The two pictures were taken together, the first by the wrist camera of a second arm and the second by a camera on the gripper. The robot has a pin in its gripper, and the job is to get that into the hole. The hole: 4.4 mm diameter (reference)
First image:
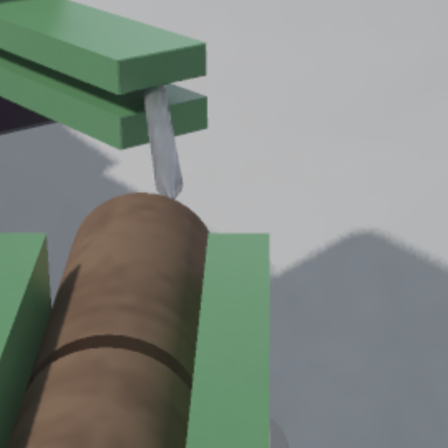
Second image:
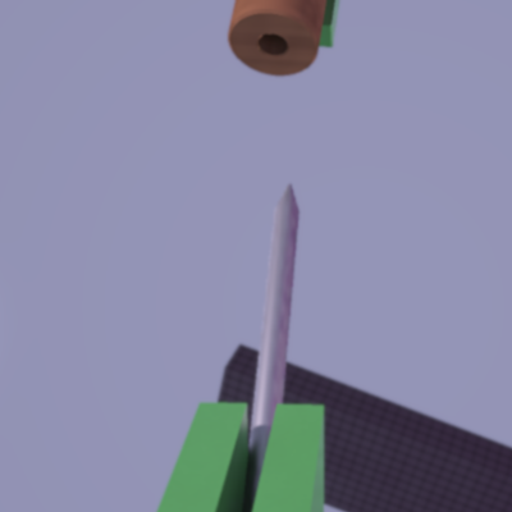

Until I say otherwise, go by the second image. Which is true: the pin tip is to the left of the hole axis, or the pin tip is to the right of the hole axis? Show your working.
Tip at (289, 184), hole at (272, 45)
Gap along the axis ≈ 24.6 mm
Pushed straight in, it lands at (311, 51)
Its miss has a component of 38.9 px to the right
Scale that way ≈ 6.82 px/mm
Offset = 38.9 / 6.82 = 5.7 mm
Answer: Right

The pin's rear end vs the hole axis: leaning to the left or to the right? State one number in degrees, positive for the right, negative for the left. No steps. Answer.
+2

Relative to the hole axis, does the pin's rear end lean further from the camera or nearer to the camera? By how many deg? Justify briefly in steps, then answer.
Tip at (289, 184)
30 mm back along its center line: (271, 369)
If it were straight, that would be at (257, 384)
The difference has a component of 15.4 px nearer to the camera
At about 3.56 px/mm, that's 15.4 / 3.56 = 4.3 mm
Its rear end leans asin(4.3 / 30) = 8° that way, so its tip points further from the camera
Answer: 8 degrees nearer
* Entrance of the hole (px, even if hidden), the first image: (144, 256)
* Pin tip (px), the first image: (171, 199)
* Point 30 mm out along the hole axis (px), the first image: (168, 135)
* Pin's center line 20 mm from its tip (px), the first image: (162, 144)
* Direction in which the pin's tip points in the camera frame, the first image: [0.13, 0.28, -0.95]
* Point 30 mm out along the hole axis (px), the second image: (241, 211)
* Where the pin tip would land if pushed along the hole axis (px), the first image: (152, 309)

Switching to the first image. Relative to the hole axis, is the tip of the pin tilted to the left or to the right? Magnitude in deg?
7 degrees right

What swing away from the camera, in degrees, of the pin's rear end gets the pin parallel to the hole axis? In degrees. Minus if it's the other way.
-5

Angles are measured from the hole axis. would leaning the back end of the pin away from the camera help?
no
